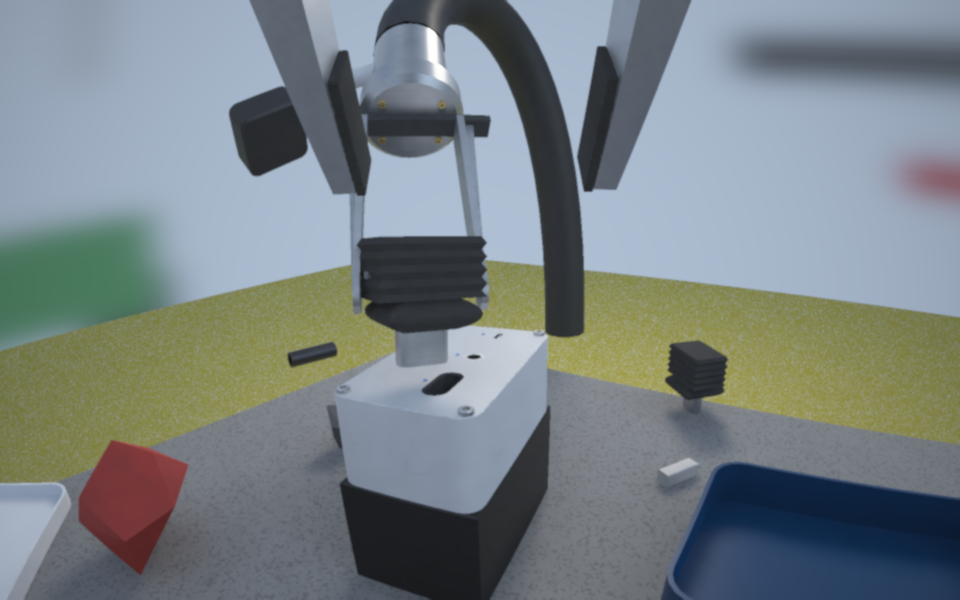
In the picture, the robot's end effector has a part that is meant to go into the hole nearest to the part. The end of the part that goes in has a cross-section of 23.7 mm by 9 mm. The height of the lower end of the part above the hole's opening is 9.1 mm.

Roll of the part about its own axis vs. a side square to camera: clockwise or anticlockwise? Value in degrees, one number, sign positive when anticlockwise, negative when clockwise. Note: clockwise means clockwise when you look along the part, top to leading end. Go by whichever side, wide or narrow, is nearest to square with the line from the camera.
21
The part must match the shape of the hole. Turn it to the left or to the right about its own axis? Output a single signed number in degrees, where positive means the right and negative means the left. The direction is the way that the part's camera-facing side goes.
40
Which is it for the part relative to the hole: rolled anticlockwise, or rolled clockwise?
clockwise
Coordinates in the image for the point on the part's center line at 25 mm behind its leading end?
(421, 306)
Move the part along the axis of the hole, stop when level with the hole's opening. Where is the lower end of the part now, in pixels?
(423, 383)
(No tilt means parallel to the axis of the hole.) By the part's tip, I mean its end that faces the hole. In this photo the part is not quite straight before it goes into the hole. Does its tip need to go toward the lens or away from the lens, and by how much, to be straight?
Away from the lens, 8°
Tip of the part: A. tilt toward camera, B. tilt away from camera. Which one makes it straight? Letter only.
B
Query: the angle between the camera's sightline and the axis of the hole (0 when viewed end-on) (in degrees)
67
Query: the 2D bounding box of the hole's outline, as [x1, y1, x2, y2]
[423, 373, 461, 394]
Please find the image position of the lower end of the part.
(422, 363)
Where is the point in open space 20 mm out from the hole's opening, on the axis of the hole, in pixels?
(440, 339)
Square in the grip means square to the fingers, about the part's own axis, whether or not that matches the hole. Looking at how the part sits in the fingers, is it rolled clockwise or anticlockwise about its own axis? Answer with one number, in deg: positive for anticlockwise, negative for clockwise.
18
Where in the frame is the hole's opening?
(443, 383)
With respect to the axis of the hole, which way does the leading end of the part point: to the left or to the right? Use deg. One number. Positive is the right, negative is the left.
-2
